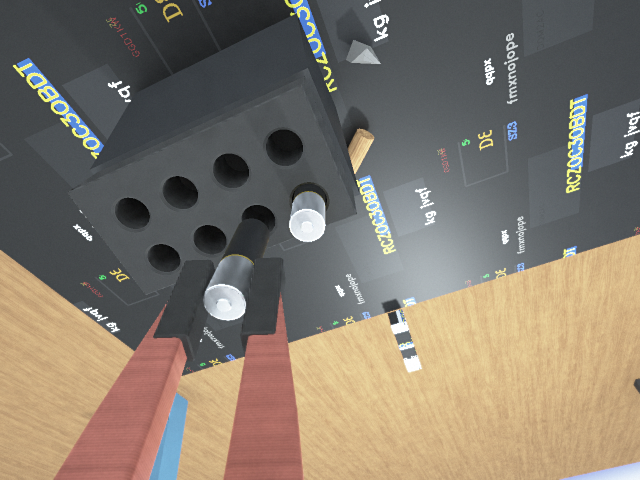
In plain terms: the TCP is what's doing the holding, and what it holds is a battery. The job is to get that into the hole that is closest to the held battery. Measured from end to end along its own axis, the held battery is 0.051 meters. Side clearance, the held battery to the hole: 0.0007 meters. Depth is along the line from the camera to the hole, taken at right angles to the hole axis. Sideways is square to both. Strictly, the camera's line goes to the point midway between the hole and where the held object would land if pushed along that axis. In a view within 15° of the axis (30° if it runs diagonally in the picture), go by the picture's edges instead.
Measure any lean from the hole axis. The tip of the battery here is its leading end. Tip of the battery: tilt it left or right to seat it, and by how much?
Left by 2°
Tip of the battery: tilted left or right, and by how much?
Right by 2°
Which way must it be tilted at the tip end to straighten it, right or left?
left
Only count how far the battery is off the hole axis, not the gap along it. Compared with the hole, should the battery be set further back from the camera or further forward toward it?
Further back
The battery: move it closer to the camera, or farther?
Farther
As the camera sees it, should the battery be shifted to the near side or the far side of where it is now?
the far side
